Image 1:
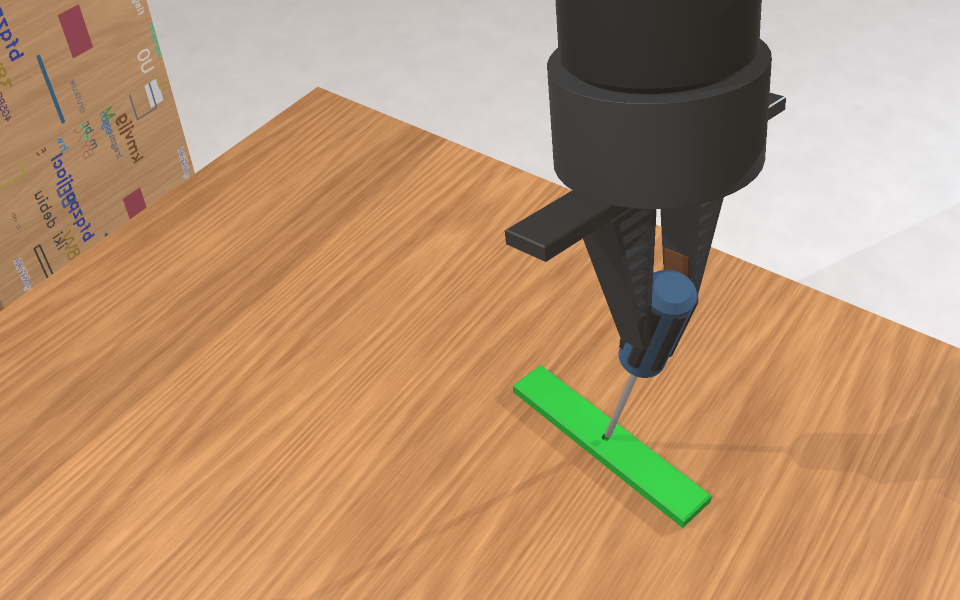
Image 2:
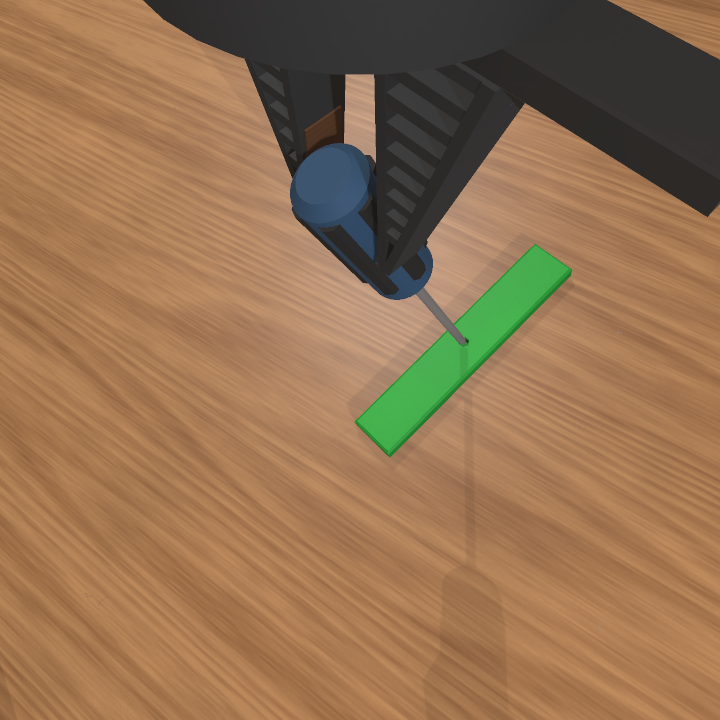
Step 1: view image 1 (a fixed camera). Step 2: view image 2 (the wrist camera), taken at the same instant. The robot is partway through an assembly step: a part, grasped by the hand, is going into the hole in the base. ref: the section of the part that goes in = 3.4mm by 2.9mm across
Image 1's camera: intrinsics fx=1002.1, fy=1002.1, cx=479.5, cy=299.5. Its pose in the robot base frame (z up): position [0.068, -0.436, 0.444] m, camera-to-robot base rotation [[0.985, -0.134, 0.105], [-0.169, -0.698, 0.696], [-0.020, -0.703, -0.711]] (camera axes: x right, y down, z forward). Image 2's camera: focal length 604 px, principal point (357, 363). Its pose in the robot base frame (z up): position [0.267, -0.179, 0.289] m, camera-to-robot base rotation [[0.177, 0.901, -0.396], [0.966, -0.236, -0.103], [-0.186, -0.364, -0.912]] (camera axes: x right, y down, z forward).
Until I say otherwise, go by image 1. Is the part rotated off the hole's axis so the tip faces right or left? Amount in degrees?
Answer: 8° left

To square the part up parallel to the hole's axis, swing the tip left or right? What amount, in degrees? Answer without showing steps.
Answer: 8° right

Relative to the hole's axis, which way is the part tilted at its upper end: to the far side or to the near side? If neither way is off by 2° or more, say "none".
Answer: Near side

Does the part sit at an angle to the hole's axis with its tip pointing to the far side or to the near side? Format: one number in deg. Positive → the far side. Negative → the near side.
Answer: +11

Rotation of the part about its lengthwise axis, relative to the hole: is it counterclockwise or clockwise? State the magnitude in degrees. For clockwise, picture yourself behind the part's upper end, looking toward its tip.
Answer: Can't tell exactly from this view: somewhere between 4° clockwise and 27° counterclockwise. I'd look again from closer, or from another side.
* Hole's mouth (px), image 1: (605, 437)
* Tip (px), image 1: (608, 434)
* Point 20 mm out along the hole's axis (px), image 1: (608, 410)
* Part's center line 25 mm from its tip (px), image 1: (618, 411)
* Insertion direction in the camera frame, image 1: [0.02, 0.70, 0.71]
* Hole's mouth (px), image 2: (463, 341)
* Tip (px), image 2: (461, 341)
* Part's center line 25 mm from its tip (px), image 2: (446, 322)
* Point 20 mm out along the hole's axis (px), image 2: (462, 321)
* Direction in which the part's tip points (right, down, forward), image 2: [0.39, 0.25, 0.89]
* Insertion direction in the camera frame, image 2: [0.19, 0.36, 0.91]
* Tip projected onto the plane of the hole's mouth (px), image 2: (462, 343)
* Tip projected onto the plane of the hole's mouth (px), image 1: (607, 438)

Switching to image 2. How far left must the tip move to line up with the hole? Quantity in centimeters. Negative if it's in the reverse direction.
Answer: -0.07

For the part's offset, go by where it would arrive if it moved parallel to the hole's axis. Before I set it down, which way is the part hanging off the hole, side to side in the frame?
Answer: Left

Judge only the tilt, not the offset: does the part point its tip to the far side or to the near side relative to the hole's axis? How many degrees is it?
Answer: 6° to the far side

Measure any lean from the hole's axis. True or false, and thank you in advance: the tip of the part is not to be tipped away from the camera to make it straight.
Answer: True
